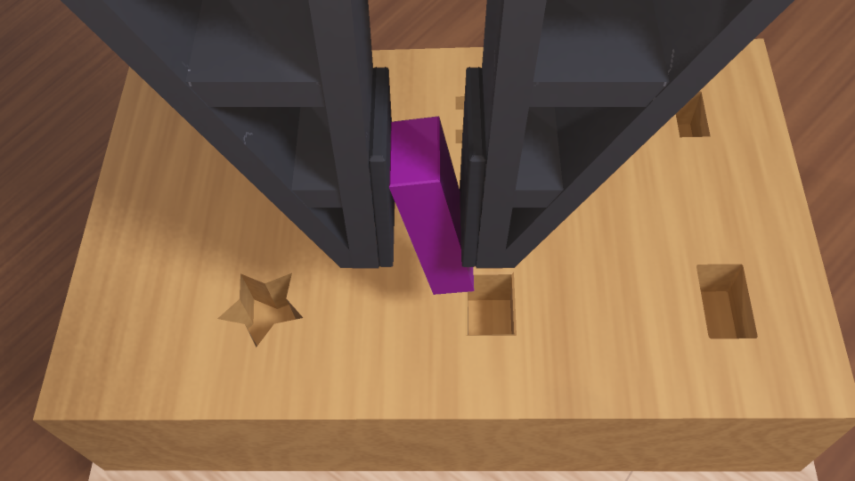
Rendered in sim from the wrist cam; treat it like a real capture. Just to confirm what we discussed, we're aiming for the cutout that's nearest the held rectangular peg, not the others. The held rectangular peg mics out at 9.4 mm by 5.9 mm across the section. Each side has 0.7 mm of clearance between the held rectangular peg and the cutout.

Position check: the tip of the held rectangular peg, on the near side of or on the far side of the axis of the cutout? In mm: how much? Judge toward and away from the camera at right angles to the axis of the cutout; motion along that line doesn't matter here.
0.1 mm to the near side
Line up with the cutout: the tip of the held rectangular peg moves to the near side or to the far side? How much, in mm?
0.1 mm to the far side
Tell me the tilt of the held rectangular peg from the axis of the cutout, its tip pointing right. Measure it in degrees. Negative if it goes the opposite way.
+7
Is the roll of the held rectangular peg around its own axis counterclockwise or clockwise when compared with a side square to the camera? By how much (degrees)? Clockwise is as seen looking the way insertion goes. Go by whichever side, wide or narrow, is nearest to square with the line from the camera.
15 deg clockwise
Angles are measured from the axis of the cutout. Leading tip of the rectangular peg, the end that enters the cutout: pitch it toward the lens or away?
Toward the lens
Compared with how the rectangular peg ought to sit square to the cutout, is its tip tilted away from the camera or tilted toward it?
Away from the camera
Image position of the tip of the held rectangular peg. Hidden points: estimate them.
(453,264)
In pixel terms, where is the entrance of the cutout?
(490,303)
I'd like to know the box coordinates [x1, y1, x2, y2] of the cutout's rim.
[467, 273, 514, 333]
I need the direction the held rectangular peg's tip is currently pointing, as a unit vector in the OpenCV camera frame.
[0.18, 0.49, 0.85]
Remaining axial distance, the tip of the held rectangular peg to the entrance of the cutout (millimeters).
12.8 mm
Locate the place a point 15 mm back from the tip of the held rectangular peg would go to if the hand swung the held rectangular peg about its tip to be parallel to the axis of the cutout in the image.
(449,208)
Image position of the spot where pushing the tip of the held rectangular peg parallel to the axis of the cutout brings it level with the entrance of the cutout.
(455,304)
